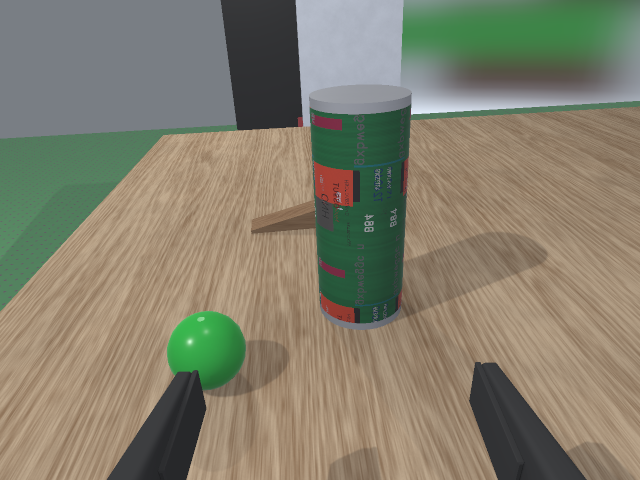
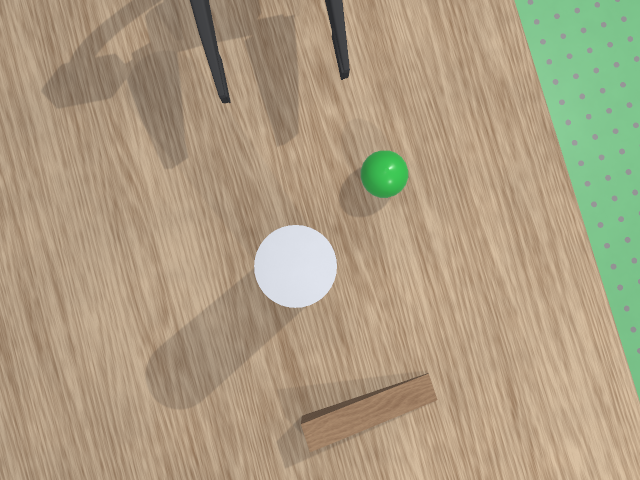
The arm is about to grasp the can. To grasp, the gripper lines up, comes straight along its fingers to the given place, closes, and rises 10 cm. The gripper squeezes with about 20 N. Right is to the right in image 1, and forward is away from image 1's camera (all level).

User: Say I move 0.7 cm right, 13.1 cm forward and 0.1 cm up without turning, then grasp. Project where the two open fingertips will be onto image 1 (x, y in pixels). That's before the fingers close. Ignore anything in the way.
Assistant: [266, 215] and [416, 210]

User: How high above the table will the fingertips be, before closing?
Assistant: 6.8 cm

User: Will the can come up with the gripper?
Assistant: Yes

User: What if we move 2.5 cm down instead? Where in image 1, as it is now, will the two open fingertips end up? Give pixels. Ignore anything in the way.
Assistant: [214, 440] and [463, 433]

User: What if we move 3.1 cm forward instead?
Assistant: [221, 327] and [447, 320]

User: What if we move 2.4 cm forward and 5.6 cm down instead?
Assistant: [236, 441] and [439, 436]

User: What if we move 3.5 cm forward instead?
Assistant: [223, 321] and [444, 314]

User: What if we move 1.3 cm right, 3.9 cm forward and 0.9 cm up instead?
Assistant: [253, 294] and [477, 287]

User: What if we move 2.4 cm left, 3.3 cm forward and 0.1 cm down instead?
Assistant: [160, 327] and [383, 320]

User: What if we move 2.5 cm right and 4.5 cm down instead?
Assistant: [289, 475] and [525, 470]
